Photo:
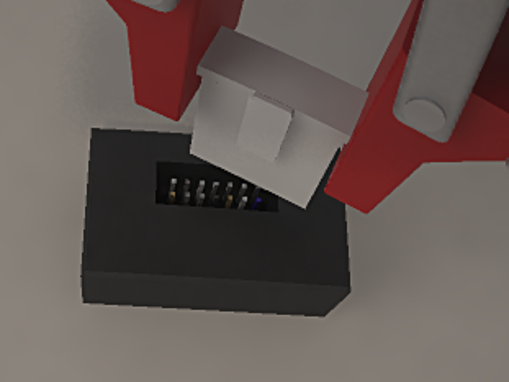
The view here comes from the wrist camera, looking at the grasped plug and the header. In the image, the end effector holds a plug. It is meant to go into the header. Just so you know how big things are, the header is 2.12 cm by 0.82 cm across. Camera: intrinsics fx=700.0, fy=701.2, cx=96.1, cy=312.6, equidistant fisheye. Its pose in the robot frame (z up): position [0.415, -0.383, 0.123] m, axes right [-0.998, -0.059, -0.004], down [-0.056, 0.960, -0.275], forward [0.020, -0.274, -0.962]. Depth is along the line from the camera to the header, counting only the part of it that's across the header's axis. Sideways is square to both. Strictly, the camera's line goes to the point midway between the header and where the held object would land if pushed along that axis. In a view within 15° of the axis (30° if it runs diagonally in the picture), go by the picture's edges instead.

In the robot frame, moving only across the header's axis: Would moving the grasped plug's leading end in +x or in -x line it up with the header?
+x

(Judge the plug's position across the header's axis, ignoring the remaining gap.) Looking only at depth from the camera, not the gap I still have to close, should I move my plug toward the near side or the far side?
Toward the near side.

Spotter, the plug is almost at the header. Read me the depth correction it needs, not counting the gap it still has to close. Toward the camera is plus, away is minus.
+2 mm

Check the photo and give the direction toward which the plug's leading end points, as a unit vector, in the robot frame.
[-0.04, 0.00, -1.00]

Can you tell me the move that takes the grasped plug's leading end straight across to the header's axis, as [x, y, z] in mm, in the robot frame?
[5.1, 0.6, 0.0]

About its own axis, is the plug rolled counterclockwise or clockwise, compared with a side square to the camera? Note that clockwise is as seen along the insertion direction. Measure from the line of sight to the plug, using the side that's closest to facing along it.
clockwise

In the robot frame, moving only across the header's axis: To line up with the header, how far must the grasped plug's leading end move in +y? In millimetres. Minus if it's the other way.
1

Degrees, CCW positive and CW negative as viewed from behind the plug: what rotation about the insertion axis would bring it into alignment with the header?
25°

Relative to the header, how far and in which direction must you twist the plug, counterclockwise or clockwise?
Twist it 25° counterclockwise.

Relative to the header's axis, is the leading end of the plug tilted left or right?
right

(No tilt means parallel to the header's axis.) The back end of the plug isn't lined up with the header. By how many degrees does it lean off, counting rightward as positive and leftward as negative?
-2°
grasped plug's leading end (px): [255, 163]
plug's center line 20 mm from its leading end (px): [279, 94]
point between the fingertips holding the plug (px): [279, 100]
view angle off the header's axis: 28 degrees
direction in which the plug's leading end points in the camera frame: [0.04, 0.28, 0.96]
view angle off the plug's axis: 30 degrees
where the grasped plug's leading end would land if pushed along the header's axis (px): [246, 185]
